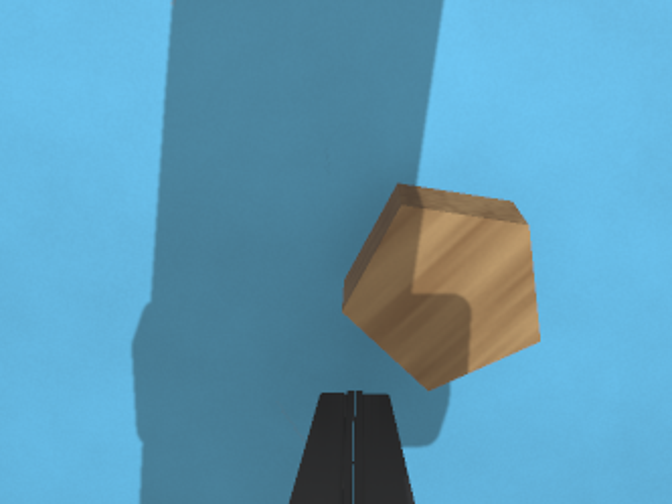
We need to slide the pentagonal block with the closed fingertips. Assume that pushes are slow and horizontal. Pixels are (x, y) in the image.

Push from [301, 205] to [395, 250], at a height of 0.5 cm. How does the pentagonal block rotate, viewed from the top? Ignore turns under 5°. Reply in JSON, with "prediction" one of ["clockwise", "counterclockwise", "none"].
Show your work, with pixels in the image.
In the image, it goes mostly right.
The center of mass is at [443, 280]. Projected to the push's height, it's at [442, 275].
The push's line passes through the center of mass.
Pushing right, through the center of mass, slides it with almost no turn.
Answer: {"prediction": "none"}
